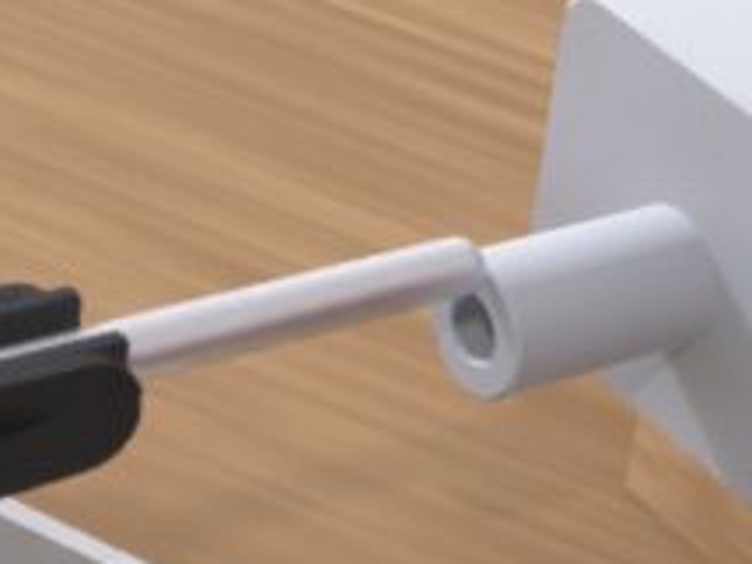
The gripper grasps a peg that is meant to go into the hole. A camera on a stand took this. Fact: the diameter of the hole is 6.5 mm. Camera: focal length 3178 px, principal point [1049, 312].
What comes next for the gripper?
Shift the peg 5.7 mm toward the bottom of the picture and 4.4 mm away from the viewer. Then guide it straight in.

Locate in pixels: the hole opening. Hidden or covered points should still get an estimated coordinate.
[472, 328]

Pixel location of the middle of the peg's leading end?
[480, 261]

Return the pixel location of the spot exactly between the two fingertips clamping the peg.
[98, 364]

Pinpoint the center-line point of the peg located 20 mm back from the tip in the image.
[287, 310]

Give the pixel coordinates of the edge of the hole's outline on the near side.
[491, 324]

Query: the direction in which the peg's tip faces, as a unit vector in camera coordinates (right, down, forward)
[0.71, -0.22, 0.67]

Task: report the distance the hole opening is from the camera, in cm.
29.5 cm

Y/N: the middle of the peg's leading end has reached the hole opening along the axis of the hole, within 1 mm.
Yes

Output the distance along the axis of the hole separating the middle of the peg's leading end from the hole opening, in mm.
0.1 mm

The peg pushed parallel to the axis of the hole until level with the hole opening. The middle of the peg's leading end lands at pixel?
[481, 261]

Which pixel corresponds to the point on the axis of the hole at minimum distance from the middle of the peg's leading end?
[471, 329]
